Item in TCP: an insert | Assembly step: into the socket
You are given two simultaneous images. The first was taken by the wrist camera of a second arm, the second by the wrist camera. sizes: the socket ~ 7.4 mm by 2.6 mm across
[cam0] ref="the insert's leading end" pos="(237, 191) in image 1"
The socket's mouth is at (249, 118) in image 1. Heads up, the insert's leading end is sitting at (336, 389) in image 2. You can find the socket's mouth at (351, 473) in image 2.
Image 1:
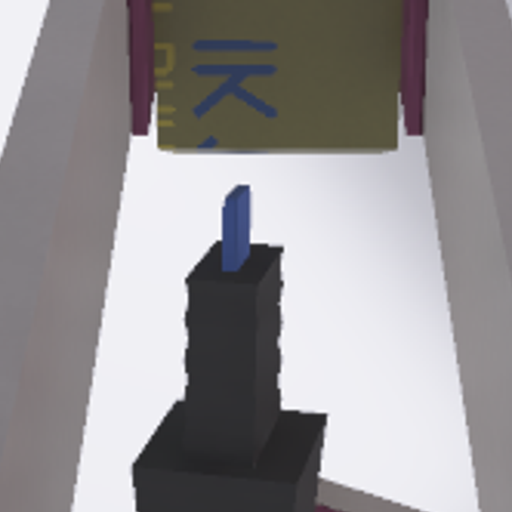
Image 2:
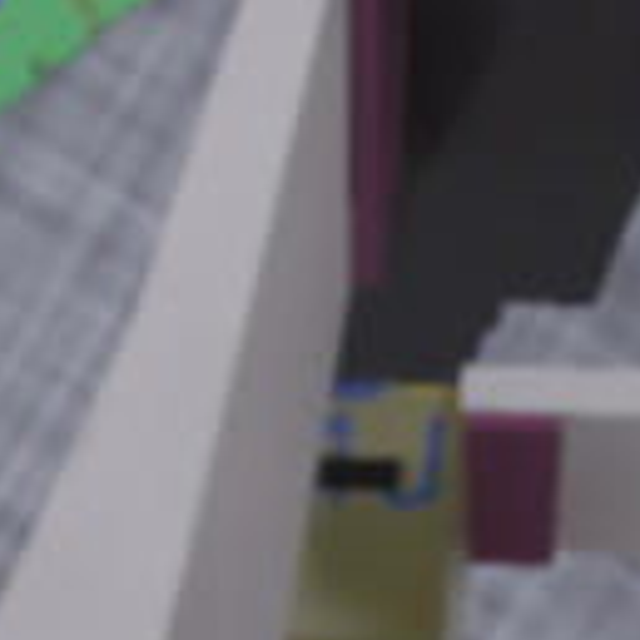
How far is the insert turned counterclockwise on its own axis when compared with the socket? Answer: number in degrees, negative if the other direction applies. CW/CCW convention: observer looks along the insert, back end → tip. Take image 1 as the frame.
12
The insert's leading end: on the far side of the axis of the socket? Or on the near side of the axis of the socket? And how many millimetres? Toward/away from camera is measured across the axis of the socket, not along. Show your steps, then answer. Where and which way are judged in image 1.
Image 1: tip at (237, 191), socket at (249, 118)
Image 2: tip at (336, 389), socket at (351, 473)
Let g be the gap along the axis, d the offset away from image 1's camera, and s the offset to the right in image 1
s ≈ -1.3 mm
In image 1 it looks 7.5 mm out along the axis: 0.83 g - 0.55 d = 7.5
In image 2 it looks -0.5 mm across the axis (right is positive): -0.98 d - 0.2 s = -0.5
Solving: g = 9.6 mm, d = 0.8 mm
Final answer: far side, 0.8 mm
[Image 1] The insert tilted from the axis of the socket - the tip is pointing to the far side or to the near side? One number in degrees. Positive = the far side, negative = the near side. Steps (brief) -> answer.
Tip at (237, 191)
30 mm back along its center line: (232, 473)
If it were straight, that would be at (238, 414)
The difference has a component of 72.4 px to the near side
At about 6.9 px/mm, that's 72.4 / 6.9 = 10.5 mm
Its back end leans asin(10.5 / 30) = 20° that way, so its tip points to the far side
Final answer: 20
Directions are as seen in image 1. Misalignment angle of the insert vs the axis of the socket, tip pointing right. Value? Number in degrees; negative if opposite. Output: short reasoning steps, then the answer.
Tip at (237, 191)
30 mm back along its center line: (232, 473)
If it were straight, that would be at (238, 414)
The difference has a component of 5.8 px left
At about 9.18 px/mm, that's 5.8 / 9.18 = 0.6 mm
Its back end leans asin(0.6 / 30) = 1° that way, so its tip points right
Final answer: 1
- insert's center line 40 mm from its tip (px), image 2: (525, 71)
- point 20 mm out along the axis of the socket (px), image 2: (337, 326)
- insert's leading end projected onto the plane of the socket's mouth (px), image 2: (343, 457)
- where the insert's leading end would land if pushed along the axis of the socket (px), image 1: (236, 114)
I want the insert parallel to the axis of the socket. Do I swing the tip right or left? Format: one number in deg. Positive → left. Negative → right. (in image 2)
-20
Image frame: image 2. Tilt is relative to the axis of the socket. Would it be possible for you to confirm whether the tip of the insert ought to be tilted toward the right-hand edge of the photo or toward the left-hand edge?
It ought to be tilted toward the right-hand edge.
